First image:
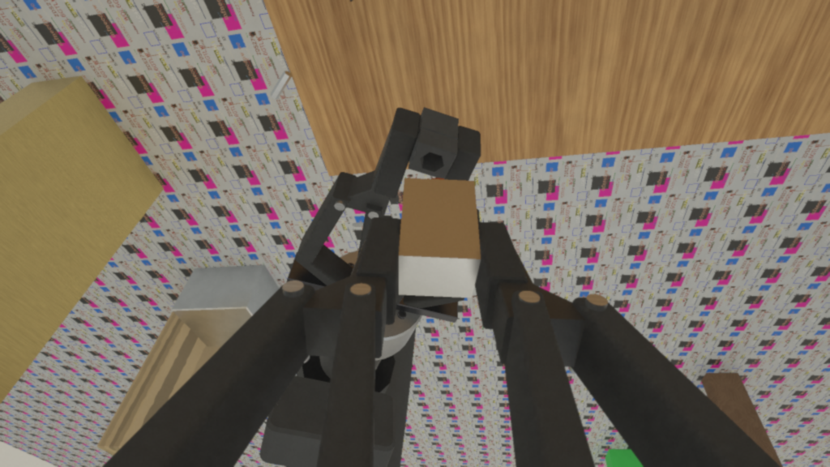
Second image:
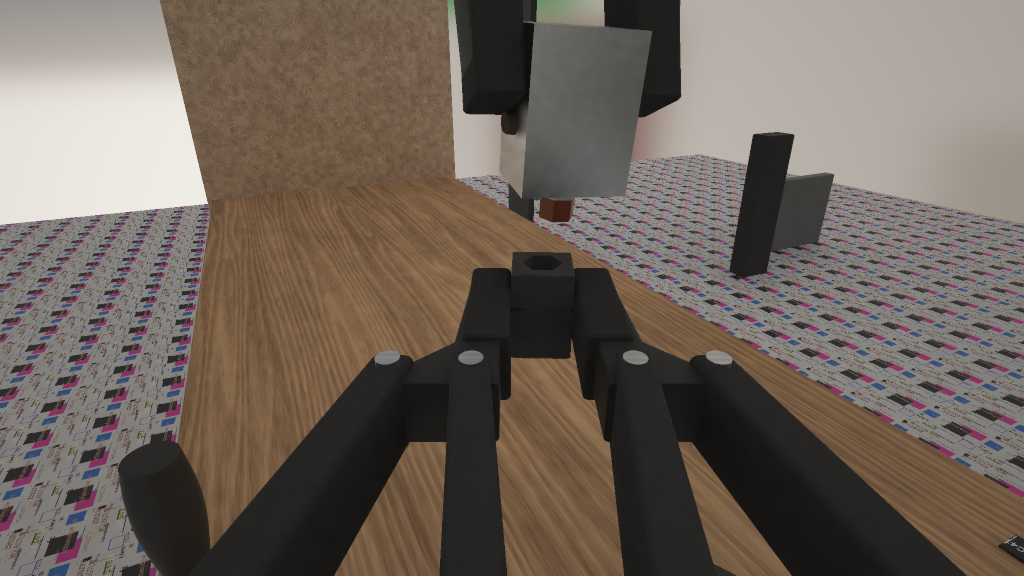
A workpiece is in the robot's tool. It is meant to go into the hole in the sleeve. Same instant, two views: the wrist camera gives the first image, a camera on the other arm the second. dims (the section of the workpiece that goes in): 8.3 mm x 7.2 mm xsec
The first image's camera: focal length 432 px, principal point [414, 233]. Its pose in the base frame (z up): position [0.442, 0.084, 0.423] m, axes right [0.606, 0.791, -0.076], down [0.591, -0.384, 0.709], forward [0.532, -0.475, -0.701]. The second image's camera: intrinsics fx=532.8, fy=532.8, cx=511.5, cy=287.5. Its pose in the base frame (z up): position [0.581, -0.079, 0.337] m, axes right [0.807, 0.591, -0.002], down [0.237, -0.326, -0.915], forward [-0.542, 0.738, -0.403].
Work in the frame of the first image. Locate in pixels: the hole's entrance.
[432, 162]
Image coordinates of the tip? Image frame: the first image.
[437, 185]
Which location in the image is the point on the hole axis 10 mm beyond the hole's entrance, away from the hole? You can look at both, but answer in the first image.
[430, 180]
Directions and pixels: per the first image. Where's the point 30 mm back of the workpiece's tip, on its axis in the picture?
[437, 251]
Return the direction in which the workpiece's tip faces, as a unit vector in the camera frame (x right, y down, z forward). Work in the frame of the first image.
[0.03, -0.76, 0.64]
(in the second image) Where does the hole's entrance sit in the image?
[542, 262]
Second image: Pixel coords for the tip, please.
[555, 216]
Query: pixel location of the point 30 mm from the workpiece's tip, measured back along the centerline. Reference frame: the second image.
[570, 79]
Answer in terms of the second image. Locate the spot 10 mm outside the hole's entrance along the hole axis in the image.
[543, 223]
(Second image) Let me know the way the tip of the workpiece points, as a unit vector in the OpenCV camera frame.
[-0.06, 0.89, 0.46]
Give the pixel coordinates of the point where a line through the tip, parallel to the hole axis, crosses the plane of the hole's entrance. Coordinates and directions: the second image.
[553, 262]
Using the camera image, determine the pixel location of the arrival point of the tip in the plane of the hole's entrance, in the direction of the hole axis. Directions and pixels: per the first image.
[439, 164]
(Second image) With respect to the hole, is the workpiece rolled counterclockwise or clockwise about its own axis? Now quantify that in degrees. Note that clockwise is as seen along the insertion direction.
counterclockwise, 16 deg
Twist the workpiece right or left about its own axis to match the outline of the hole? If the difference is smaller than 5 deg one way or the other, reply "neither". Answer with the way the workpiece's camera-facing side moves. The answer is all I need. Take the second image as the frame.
left
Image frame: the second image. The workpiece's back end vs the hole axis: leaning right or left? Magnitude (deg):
right, 4 deg
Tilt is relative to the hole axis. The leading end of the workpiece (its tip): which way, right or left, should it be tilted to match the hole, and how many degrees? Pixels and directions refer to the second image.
Right, 4°
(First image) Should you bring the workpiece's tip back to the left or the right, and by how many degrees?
The right, 3°
